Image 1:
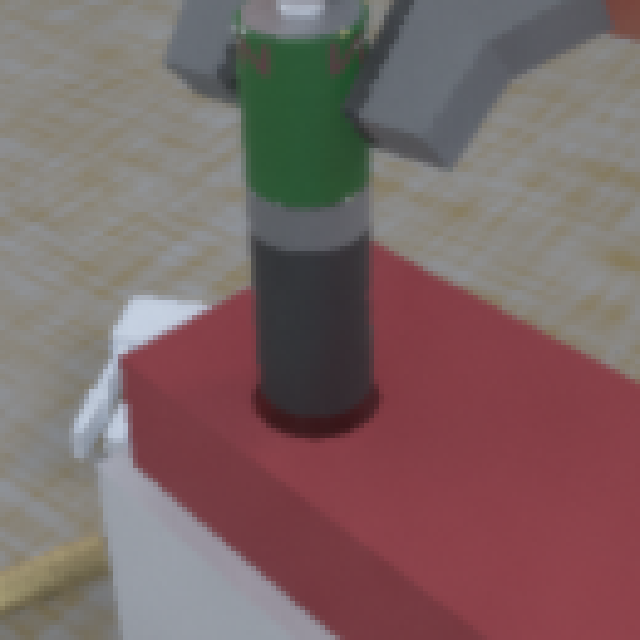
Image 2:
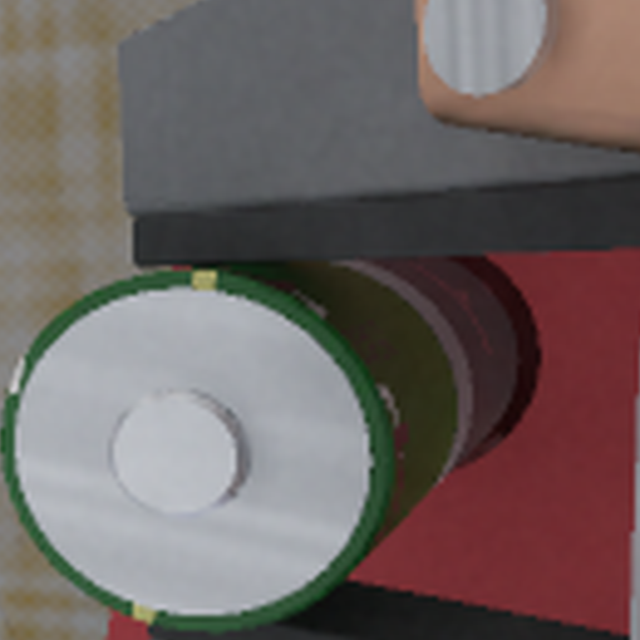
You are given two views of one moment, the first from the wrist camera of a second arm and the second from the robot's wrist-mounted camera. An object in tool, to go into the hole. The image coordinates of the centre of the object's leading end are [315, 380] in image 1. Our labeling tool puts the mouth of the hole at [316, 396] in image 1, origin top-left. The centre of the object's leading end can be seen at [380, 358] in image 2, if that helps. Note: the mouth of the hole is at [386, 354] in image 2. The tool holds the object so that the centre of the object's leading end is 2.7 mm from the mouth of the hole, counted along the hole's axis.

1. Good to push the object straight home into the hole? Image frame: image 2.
Yes. It's lined up and straight, so push it straight in.
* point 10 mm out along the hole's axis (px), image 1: [313, 332]
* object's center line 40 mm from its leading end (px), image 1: [304, 95]
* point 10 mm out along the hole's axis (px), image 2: [363, 364]
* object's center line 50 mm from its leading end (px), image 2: [182, 452]
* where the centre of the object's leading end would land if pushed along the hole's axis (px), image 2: [385, 355]
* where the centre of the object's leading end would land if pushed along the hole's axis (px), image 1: [316, 397]
